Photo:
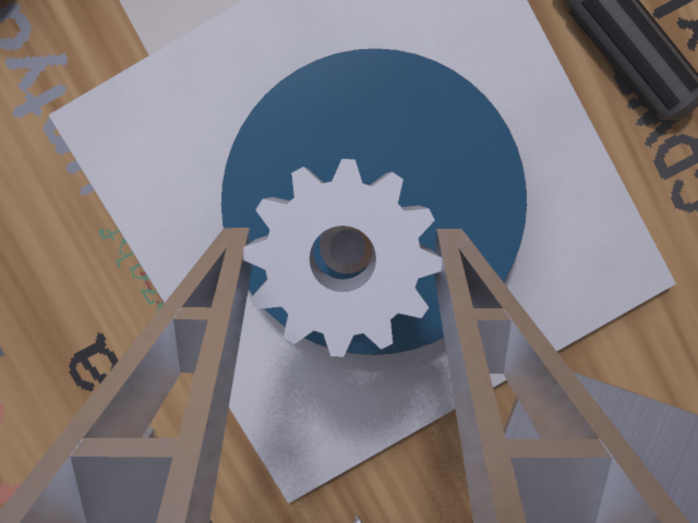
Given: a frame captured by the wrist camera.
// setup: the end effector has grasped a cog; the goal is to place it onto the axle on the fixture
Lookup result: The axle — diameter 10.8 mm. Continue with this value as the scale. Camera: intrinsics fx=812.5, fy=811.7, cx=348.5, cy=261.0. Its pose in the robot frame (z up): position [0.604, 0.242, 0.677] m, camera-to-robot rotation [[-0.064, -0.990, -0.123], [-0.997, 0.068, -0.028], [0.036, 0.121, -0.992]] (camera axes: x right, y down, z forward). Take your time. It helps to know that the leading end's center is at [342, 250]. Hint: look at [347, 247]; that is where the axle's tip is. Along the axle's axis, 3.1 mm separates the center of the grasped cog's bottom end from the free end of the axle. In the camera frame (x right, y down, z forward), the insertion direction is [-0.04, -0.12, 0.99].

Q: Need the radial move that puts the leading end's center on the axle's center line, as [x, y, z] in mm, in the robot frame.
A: [0.2, -1.0, 0.0]
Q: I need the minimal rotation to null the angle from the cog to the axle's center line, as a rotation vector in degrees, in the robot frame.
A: [2, -2, 0]
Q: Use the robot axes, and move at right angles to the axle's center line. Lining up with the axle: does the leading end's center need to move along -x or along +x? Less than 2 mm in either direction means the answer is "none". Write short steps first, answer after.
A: Move right ≈ 1.0 mm, along [-0.06, -1.00, 0.00]
Move toward the bottom of the picture ≈ -0.2 mm, along [-1.00, 0.06, 0.00]
x: 1.0 × -0.06 + -0.2 × -1.0 = 0.1 mm
Answer: none
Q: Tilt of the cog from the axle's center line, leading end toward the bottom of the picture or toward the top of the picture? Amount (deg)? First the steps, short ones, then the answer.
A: Leading end at [342, 250]
10 mm back along its center line: [342, 254]
If it were straight, that would be at [344, 256]
The difference has a component of 1.4 px toward the top of the picture
At about 5.64 px/mm, that's 1.4 / 5.64 = 0.2 mm
Its rear end leans asin(0.2 / 10) = 1° that way, so its leading end points toward the bottom of the picture
Answer: down, 1 degree
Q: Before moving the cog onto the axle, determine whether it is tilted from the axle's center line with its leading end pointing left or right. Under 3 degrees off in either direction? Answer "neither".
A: neither
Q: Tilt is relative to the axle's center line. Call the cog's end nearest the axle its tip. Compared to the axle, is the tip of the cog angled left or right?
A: Right.
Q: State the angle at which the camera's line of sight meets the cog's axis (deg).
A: 5 degrees
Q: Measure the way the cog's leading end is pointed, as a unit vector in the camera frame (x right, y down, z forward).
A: [-0.01, -0.10, 1.00]
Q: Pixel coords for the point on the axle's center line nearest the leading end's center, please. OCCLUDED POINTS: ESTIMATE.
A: [348, 248]
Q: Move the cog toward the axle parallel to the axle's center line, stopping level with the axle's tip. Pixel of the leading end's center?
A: [342, 248]
